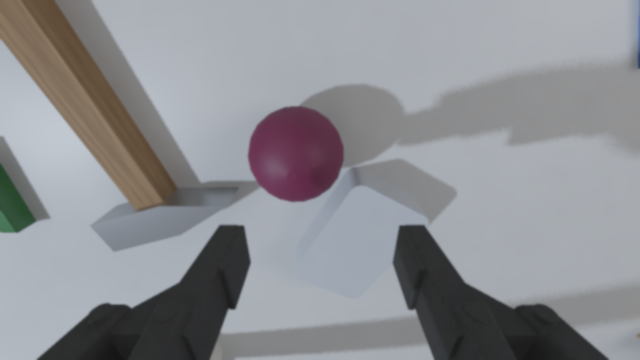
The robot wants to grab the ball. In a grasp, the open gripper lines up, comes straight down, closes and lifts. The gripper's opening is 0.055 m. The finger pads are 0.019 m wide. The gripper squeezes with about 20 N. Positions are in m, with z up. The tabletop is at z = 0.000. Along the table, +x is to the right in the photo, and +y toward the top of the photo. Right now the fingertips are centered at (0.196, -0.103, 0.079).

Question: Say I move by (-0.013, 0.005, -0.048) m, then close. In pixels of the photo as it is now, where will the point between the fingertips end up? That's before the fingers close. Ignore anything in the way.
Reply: (296, 175)

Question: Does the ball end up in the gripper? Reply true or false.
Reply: true

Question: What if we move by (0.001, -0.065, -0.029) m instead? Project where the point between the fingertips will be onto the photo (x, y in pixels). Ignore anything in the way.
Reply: (323, 293)

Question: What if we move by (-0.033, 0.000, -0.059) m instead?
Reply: (264, 174)

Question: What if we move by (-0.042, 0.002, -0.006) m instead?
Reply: (215, 228)

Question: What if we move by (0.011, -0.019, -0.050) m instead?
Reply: (340, 209)

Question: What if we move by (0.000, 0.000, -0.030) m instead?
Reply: (321, 200)

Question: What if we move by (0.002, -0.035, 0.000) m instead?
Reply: (325, 305)

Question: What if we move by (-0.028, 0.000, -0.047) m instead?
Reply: (270, 183)

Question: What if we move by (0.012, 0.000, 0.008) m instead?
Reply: (356, 260)
